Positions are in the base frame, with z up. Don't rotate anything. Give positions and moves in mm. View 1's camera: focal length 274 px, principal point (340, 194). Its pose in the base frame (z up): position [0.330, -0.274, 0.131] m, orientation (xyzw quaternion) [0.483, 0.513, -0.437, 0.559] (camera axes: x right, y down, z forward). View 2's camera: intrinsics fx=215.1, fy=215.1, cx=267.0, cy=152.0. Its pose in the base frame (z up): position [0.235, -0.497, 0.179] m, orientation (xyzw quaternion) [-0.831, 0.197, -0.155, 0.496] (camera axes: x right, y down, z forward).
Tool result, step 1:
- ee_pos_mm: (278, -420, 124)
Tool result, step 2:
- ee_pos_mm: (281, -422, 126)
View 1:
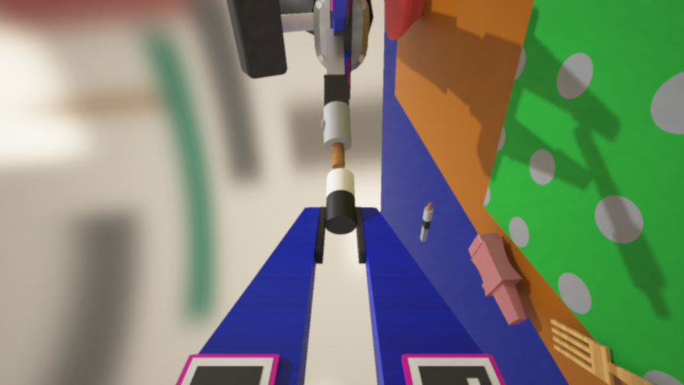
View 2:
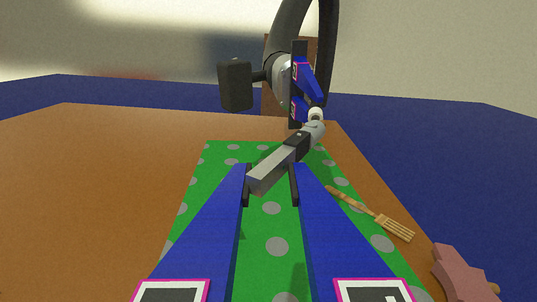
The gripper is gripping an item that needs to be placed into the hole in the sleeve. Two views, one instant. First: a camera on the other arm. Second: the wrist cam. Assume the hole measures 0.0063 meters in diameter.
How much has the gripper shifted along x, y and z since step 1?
(3, -2, 2)
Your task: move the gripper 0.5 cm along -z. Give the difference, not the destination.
(0, 0, -5)
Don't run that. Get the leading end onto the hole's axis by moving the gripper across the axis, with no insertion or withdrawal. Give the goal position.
(278, -419, 125)
